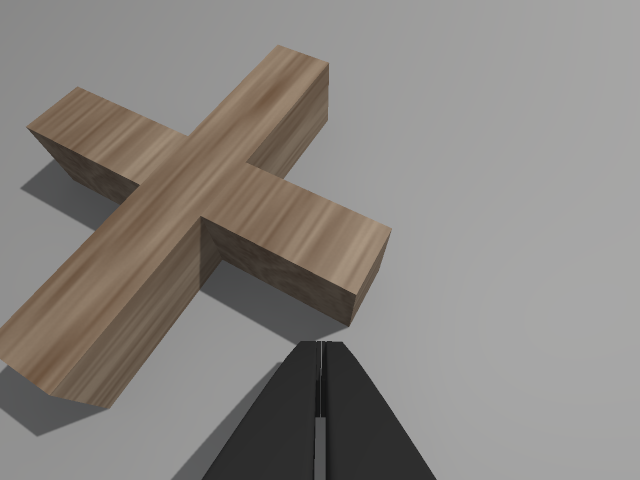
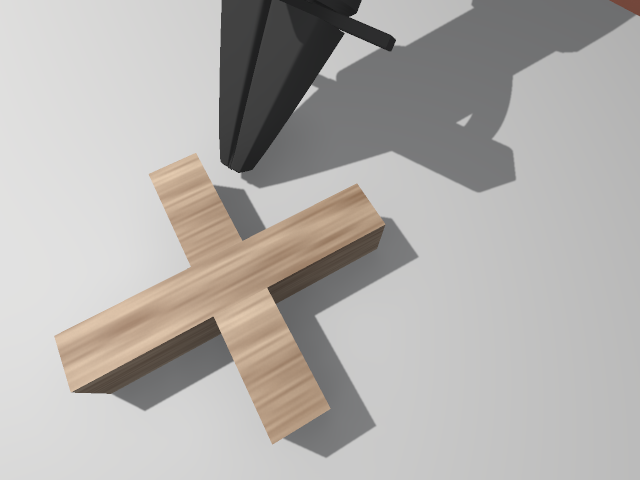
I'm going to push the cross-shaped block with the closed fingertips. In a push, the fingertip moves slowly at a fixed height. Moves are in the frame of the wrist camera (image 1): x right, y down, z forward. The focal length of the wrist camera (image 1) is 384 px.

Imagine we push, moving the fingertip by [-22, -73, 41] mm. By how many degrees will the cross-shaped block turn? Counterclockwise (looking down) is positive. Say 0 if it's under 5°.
36

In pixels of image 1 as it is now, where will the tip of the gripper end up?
[272, 167]
